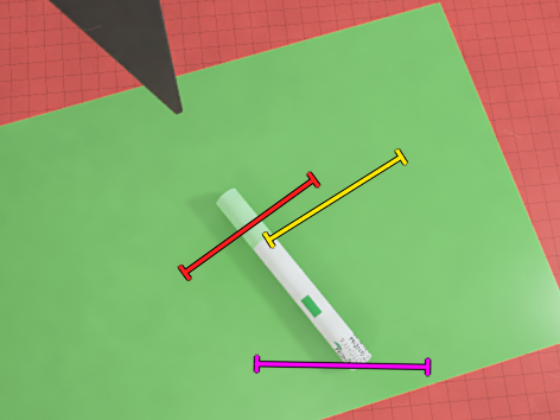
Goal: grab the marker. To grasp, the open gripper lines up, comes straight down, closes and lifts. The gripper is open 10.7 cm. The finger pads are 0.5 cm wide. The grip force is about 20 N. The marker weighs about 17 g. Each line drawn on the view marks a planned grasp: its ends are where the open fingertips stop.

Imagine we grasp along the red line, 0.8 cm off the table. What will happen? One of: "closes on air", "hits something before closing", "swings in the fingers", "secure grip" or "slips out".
secure grip
